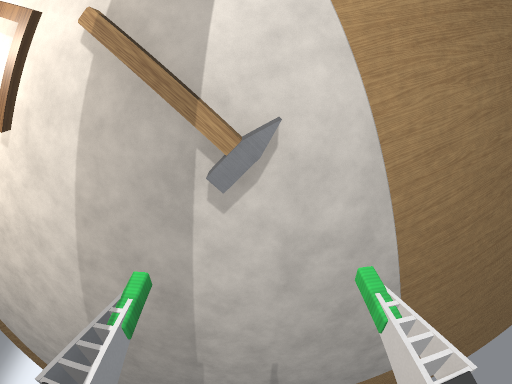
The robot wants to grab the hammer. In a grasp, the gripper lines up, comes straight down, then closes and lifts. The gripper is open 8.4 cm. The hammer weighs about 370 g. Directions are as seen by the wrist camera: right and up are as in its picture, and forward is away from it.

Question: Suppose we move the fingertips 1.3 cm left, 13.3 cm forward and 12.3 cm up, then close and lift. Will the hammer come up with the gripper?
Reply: No

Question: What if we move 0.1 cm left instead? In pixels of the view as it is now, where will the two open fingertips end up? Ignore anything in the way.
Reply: (148, 278) and (352, 274)

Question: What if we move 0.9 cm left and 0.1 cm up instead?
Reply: (132, 274) and (336, 273)

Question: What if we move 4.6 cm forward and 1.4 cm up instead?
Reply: (180, 229) and (327, 225)

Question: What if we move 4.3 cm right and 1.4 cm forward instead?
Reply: (256, 272) and (419, 257)

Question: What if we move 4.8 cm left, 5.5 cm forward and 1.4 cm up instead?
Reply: (117, 225) and (244, 225)

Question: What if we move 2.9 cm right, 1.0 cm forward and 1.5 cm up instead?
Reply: (221, 240) and (403, 231)

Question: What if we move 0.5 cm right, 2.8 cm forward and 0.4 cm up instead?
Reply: (181, 254) and (346, 249)

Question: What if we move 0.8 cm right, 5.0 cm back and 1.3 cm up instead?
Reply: (96, 297) and (458, 278)
